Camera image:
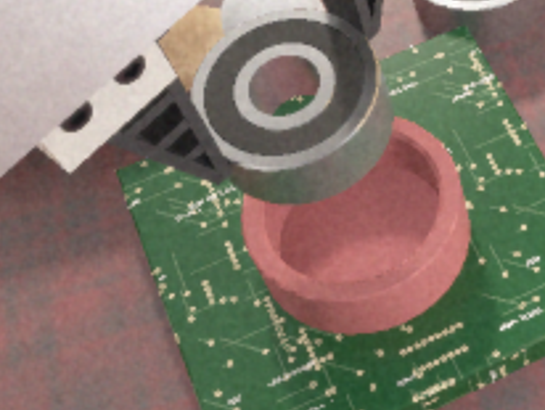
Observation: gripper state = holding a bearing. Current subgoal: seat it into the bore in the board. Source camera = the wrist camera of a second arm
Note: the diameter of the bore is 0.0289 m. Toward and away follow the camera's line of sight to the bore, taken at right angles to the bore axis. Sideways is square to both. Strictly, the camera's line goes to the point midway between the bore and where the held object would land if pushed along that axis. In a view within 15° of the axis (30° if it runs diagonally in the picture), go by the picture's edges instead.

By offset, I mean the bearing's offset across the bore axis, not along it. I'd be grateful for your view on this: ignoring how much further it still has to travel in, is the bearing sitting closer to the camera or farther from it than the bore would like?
farther
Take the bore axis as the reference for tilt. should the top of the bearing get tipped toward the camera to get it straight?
no
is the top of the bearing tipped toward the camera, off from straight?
yes
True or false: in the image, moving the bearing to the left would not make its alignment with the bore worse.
False
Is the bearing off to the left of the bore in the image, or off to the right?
It's off to the left.
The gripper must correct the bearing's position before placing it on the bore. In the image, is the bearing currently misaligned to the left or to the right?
To the left
